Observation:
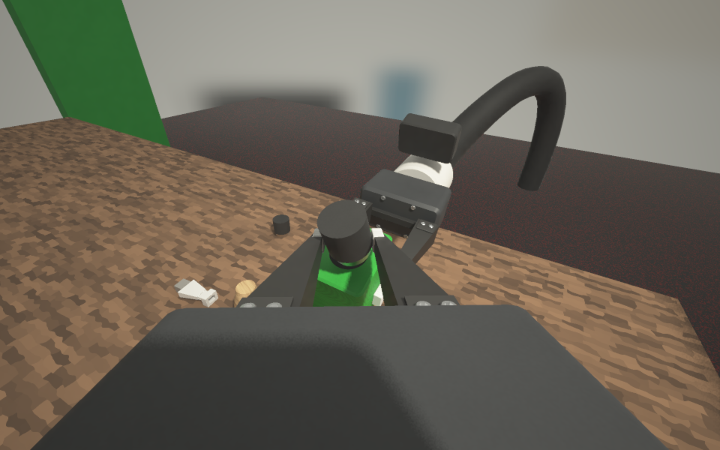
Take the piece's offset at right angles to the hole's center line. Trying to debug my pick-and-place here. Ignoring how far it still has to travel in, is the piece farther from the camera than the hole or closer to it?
Closer

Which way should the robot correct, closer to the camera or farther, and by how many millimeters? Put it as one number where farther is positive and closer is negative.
+7.5 mm

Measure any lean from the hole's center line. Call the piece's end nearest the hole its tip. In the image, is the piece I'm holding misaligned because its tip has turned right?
Yes

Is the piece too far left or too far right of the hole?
right

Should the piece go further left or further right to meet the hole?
left

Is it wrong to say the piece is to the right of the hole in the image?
No
